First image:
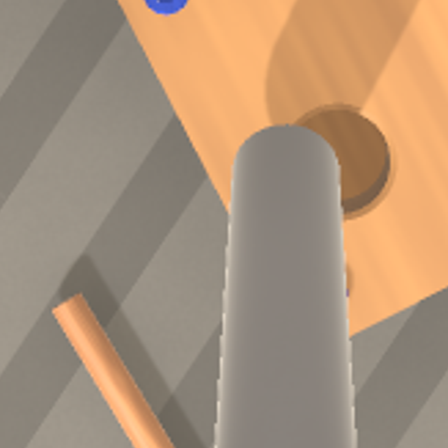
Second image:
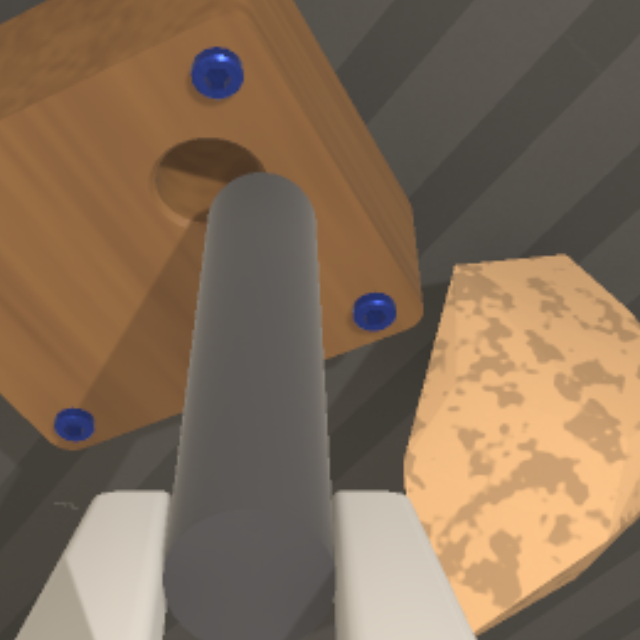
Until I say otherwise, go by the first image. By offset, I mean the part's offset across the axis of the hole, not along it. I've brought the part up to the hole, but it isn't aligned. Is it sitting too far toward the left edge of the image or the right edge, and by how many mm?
The left edge, 6 mm
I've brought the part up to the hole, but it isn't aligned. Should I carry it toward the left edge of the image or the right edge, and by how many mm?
The right edge, 6 mm
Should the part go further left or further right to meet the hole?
right
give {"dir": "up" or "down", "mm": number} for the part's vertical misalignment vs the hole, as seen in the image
{"dir": "down", "mm": 1}
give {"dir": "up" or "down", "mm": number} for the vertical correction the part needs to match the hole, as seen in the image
{"dir": "up", "mm": 1}
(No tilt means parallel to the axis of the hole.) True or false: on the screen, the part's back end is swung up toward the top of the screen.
False
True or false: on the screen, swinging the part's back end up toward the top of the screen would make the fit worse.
False
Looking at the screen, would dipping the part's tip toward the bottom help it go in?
Yes
